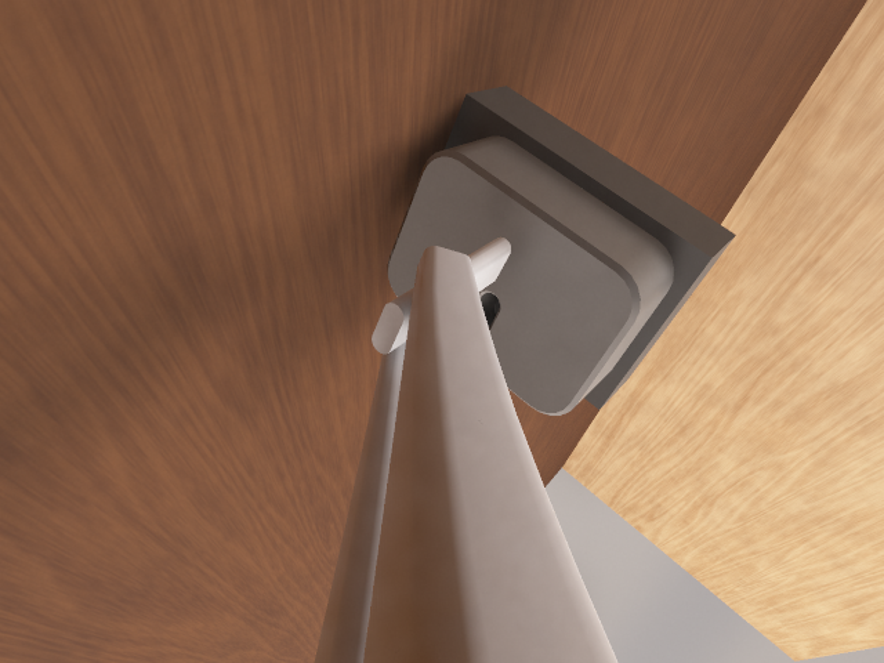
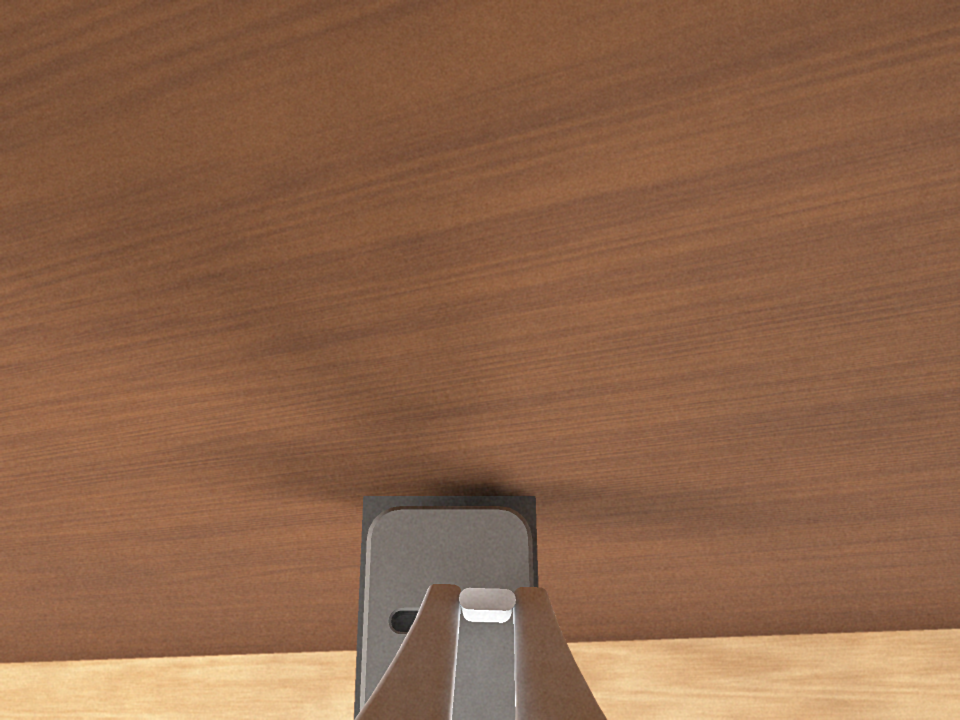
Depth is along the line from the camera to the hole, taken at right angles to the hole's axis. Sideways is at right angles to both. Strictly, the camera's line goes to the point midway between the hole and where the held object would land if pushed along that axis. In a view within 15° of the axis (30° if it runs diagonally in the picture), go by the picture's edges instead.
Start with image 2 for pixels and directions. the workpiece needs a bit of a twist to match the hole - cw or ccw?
ccw

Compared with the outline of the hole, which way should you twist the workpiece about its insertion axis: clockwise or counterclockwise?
Twist it counterclockwise.

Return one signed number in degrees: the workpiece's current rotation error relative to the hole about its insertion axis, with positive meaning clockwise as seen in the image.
2

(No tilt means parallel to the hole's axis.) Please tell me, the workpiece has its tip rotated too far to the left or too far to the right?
Too far to the right.

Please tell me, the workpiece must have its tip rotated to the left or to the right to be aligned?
To the left.

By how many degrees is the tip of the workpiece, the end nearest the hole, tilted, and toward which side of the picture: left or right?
2° to the right

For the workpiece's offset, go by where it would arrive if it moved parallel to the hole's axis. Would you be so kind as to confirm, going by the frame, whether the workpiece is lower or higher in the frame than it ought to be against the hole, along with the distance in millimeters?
Higher, 1.3 mm

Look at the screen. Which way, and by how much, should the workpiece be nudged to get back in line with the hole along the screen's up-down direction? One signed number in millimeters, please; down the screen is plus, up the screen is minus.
+1.3 mm

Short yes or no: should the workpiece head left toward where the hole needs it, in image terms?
Yes

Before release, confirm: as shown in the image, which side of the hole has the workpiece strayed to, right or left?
Right

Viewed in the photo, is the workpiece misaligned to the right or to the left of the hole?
Right
